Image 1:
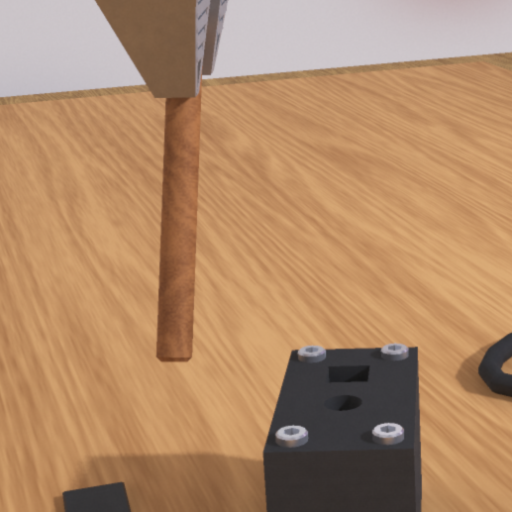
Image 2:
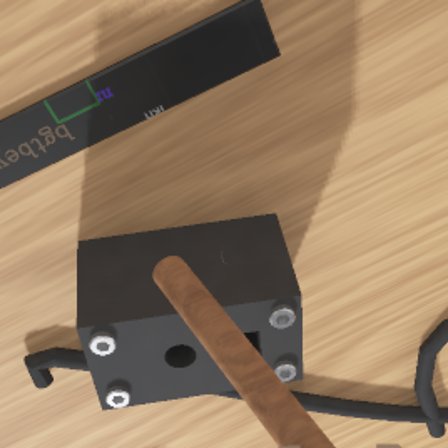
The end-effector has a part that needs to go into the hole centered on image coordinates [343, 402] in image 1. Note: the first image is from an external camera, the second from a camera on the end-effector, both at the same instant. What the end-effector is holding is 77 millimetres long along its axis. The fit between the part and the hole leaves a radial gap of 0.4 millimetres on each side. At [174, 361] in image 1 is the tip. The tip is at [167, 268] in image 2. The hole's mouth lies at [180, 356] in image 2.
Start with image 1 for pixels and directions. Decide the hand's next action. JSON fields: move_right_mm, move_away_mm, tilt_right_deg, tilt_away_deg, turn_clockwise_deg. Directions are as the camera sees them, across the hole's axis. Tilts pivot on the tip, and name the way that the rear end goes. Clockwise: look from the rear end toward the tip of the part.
{"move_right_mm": 36.6, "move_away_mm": -6.7, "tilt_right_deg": -6, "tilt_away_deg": -20, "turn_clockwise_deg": 0}
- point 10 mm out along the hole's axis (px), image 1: [341, 361]
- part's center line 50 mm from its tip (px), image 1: [182, 139]
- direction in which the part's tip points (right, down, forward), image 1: [-0.02, 1.00, -0.08]
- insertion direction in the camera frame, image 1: [0.02, 0.96, 0.28]
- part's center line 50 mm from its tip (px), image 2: [284, 418]
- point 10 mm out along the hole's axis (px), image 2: [183, 382]
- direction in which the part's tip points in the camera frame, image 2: [-0.50, -0.65, 0.58]
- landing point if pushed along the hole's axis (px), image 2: [163, 240]
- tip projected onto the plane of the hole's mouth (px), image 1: [177, 405]
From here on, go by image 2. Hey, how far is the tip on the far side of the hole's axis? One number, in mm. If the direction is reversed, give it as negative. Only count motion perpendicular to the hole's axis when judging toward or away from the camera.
-37
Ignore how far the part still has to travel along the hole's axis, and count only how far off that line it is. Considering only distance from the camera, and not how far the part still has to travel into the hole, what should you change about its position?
Move it farther from the camera
